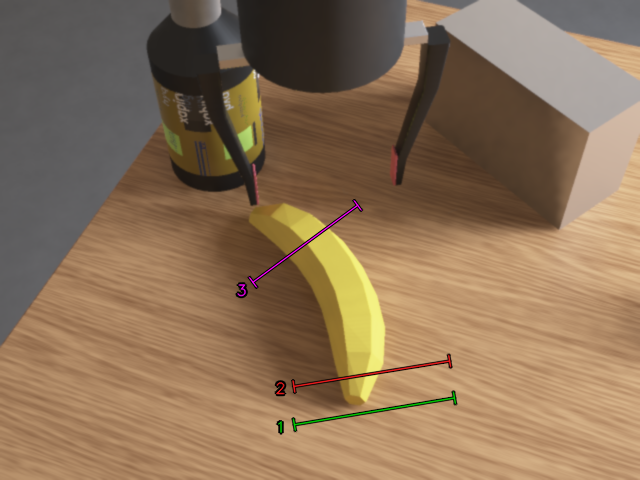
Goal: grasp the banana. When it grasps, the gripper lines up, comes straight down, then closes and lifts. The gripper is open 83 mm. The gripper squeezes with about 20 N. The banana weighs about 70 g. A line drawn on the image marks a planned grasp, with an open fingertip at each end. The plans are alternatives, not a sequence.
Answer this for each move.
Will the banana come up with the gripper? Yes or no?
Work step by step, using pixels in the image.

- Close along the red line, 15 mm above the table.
Open fingertips: (293, 386) and (449, 361)
Way in: clear.
The fingers overlap it by 4 mm from their tips.
They meet a corner or a slope.
That's too steep for friction to hold.
Answer: No

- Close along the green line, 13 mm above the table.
Open fingertips: (294, 424) and (454, 397)
Way in: clear.
Between the pads: nothing. They close 12 mm to the side of it.
Answer: No
